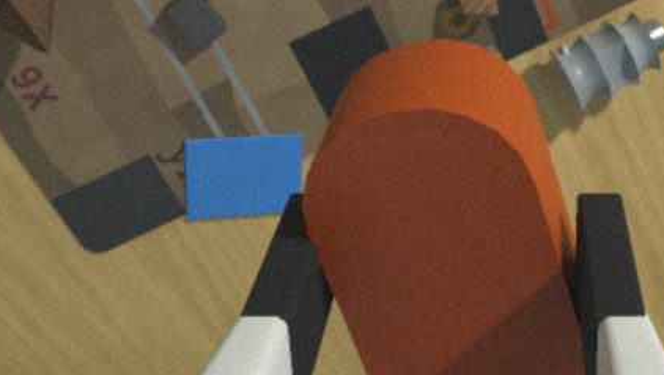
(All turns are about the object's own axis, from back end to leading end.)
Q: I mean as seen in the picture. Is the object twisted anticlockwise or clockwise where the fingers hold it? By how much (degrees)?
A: 16° anticlockwise
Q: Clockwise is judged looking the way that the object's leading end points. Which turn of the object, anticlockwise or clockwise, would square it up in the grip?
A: Clockwise
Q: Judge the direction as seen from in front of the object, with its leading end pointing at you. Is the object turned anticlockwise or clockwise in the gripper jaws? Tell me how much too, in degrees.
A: 16° clockwise
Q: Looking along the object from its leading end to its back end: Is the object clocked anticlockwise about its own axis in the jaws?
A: No
